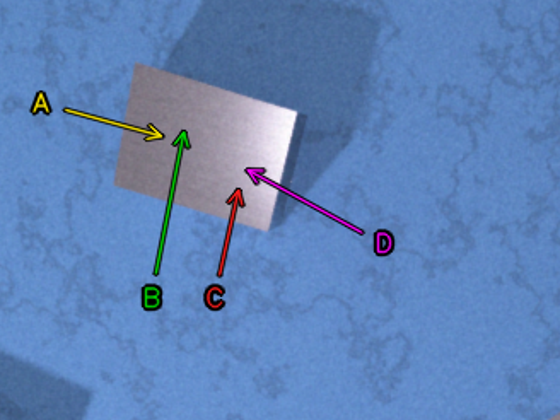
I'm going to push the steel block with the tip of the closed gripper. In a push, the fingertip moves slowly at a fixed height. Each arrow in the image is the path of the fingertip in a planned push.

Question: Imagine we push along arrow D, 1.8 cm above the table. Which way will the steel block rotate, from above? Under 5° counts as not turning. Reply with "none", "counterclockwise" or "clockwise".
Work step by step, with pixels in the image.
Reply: The push goes from (361, 232) to (248, 170).
In the image, it goes mostly left.
The center of mass is at (213, 149). Projected to the push's height, it's at (208, 149).
The push's line passes through the center of mass.
Pushing left, through the center of mass, slides it with almost no turn.
Answer: none
